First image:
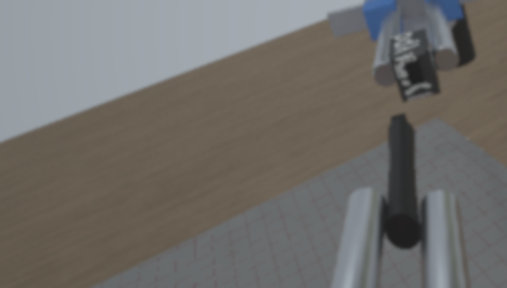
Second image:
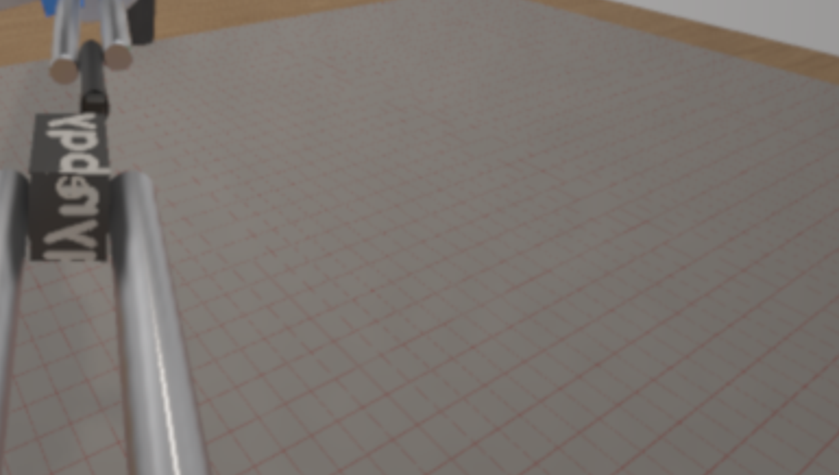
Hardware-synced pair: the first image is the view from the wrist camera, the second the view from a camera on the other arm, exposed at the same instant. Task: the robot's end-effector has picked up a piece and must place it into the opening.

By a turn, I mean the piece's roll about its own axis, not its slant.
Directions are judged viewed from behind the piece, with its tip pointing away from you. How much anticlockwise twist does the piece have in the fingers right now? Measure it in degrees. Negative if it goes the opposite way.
17.7
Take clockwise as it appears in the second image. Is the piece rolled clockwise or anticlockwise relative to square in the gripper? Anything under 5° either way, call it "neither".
Clockwise
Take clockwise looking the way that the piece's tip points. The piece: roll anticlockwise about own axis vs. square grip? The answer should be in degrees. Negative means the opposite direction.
17.7
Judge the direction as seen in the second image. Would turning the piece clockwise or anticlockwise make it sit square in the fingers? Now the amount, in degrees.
17.7° anticlockwise
